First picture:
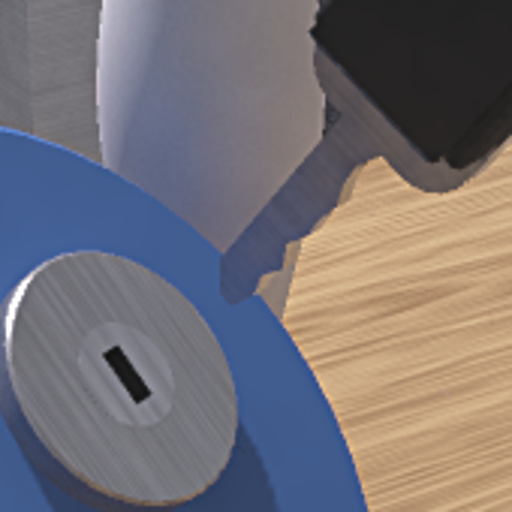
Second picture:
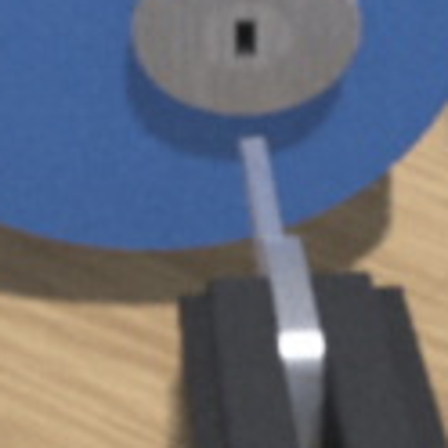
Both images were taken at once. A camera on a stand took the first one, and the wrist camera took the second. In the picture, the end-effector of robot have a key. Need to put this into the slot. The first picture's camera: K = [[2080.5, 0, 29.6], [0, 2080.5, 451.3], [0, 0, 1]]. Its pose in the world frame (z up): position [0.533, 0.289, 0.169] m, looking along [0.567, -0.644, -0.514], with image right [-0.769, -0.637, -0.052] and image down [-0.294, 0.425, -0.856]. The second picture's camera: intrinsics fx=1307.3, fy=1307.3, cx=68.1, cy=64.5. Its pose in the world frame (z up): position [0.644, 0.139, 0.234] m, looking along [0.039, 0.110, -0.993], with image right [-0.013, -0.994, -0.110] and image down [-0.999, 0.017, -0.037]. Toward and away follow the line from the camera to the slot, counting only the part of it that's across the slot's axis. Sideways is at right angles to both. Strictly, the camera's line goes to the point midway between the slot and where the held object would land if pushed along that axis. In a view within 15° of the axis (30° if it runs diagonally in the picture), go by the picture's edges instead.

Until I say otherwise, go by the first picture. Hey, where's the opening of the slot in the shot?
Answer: (127, 374)

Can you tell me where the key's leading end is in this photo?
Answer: (232, 295)

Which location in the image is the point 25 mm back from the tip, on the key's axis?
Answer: (375, 131)

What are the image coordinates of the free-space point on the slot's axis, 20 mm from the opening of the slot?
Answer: (237, 292)

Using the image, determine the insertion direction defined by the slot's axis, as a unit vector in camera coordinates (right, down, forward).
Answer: [-0.52, 0.38, 0.77]

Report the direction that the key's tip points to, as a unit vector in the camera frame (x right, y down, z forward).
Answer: [-0.46, 0.55, 0.70]

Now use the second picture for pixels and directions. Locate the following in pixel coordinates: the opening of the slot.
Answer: (245, 37)

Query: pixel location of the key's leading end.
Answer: (249, 144)

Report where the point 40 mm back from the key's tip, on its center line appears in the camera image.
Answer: (295, 396)

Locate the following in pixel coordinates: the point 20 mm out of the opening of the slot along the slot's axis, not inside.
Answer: (249, 150)

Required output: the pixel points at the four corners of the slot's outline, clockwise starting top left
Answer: (234, 19), (256, 19), (255, 55), (234, 56)

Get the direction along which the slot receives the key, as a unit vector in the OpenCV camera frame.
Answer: [0.07, -0.70, 0.72]

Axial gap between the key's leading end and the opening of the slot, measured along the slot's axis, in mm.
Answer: 19 mm

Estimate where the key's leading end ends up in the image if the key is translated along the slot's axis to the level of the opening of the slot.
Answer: (245, 37)

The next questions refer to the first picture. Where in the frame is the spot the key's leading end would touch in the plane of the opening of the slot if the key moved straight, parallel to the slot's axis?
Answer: (126, 373)

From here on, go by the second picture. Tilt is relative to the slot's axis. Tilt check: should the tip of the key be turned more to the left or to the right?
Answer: right

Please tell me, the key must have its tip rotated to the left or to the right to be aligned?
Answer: To the right.

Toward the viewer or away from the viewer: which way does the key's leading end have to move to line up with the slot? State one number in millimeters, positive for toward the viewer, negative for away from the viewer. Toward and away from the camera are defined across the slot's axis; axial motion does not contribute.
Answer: 0

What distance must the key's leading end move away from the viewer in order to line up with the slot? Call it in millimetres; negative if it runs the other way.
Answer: 0

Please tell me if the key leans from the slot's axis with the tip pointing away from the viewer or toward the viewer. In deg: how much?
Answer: Away, 10 degrees
